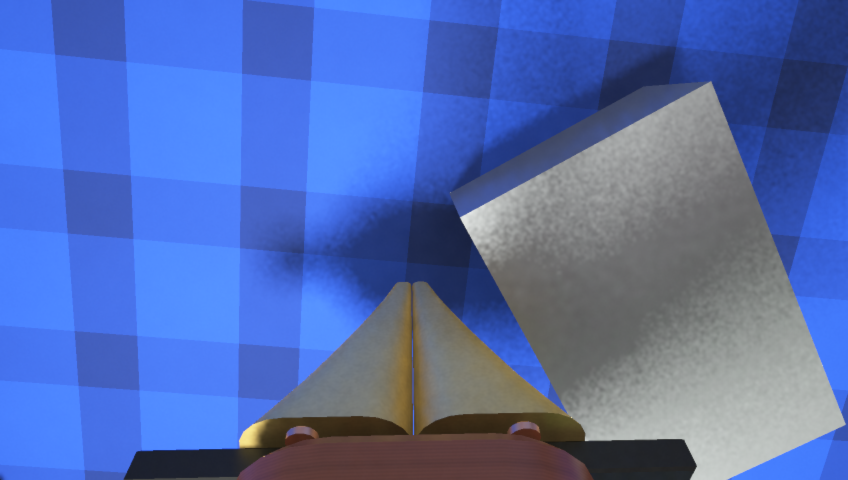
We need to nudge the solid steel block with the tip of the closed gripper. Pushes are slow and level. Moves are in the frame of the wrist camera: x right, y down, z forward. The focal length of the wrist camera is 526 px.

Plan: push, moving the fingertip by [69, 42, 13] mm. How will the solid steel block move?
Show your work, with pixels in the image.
The push goes from [411, 297] to [667, 450].
In the image, it goes mostly right.
The center of mass is at [636, 302].
The push's line passes below the center of mass.
Pushing right, below the center of mass, turns it counterclockwise.
Answer: It slides, and turns counterclockwise by about 20° (seen from above).

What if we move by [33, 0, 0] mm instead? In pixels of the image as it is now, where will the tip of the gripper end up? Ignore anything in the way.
[548, 297]
